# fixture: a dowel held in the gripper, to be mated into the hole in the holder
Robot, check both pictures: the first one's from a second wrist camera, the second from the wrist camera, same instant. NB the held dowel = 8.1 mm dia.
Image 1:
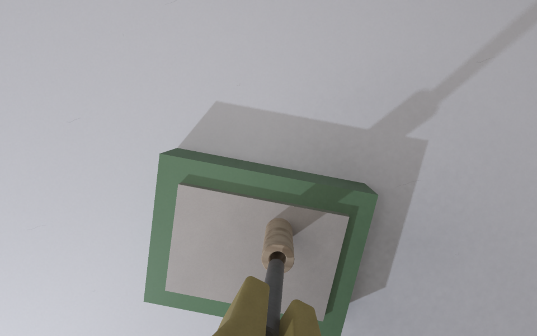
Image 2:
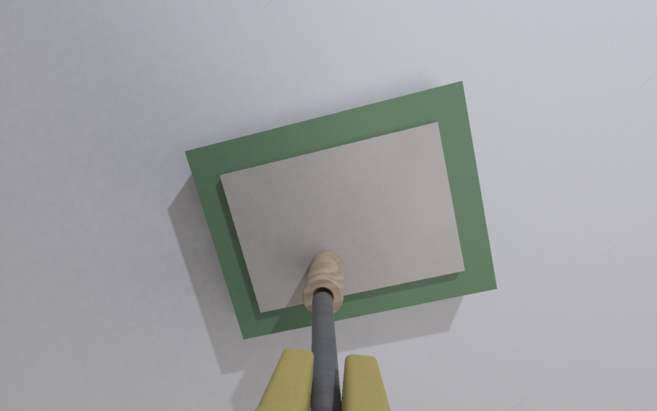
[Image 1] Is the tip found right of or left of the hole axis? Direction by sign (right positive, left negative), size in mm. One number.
-0.6
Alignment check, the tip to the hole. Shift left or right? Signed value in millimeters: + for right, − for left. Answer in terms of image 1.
0.6
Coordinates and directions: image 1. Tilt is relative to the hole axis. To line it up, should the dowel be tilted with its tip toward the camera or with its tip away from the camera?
Tilt it 7° with its tip toward the camera.
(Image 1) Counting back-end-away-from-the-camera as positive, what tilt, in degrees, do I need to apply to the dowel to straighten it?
7 degrees
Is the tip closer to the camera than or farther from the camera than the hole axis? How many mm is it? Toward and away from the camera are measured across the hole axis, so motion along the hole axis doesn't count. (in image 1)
Farther, 1.1 mm
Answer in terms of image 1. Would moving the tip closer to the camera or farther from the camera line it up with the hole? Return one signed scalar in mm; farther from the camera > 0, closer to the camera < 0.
-1.1
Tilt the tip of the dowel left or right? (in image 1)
Left
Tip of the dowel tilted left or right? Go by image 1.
Right
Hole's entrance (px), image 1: (277,259)
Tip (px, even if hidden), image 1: (276,266)
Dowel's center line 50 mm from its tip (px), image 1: (266,327)
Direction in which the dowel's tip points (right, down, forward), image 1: [0.09, -0.06, 0.99]
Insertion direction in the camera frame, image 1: [0.05, -0.19, 0.98]
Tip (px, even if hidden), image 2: (322,299)
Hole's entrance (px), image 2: (322,297)
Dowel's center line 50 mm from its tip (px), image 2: (326,401)
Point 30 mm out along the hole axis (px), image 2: (316,337)
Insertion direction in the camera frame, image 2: [0.05, -0.19, 0.98]
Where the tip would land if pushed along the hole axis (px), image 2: (323,294)
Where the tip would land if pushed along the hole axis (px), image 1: (276,261)
